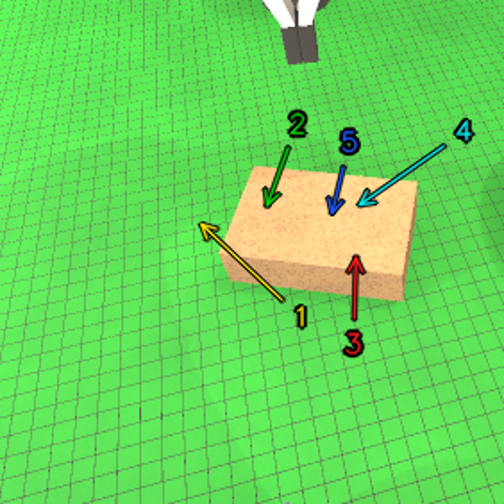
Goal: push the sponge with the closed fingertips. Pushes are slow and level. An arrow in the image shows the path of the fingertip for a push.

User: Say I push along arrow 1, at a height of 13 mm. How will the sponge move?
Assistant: It slides, and turns clockwise by about 20° (seen from above).
